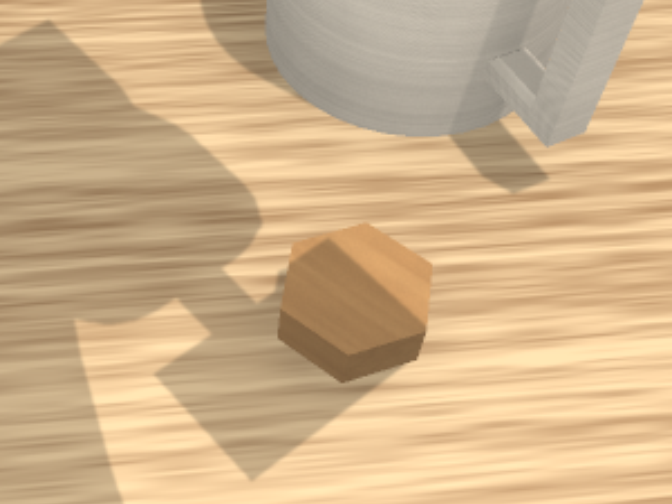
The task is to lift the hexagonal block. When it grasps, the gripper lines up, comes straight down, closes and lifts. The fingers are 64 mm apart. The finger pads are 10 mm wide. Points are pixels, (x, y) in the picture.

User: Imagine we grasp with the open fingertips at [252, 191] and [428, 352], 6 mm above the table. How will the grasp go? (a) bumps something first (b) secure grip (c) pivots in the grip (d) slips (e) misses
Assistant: b
